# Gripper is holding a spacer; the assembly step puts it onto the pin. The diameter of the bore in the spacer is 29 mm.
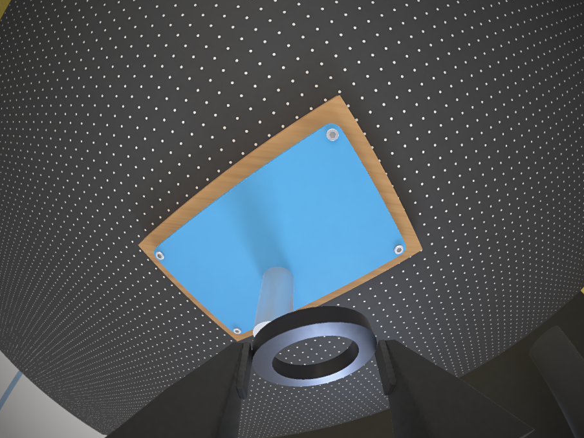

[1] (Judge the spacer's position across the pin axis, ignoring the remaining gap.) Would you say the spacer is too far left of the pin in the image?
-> No

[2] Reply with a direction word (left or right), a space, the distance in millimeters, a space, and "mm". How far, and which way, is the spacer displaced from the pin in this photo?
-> right 16.4 mm

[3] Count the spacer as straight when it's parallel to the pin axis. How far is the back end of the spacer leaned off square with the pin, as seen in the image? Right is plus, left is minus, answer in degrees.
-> 8°

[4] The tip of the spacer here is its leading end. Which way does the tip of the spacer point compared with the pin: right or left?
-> Left

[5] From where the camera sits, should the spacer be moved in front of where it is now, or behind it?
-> behind

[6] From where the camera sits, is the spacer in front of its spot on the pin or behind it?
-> in front

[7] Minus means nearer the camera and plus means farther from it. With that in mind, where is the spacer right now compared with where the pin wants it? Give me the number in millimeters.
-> -29.8 mm

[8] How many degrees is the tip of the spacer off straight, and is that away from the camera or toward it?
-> 5°, toward the camera
